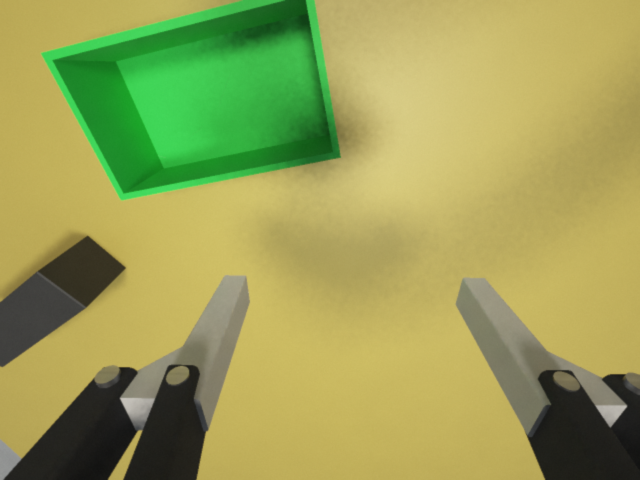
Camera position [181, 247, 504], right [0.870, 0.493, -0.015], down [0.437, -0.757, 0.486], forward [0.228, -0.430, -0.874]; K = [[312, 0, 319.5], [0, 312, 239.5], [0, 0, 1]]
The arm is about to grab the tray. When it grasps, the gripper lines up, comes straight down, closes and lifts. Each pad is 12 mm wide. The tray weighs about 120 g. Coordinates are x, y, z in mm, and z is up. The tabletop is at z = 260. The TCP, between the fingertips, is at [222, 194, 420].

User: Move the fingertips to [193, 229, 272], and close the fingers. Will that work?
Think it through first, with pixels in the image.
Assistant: Open fingertips: [275, 101] and [379, 101]
Their height above the table: 12 mm
Way in: clear.
The fingers overlap it by 47 mm from their tips.
Width at the pads: 6 mm
Once gripped, the pads press on it head-on.
Weight: about 120 g
Center of mass: [220, 102], 71 mm horizontally from the middle of where it's gripped
The pads can hold that.
Answer: Yes.
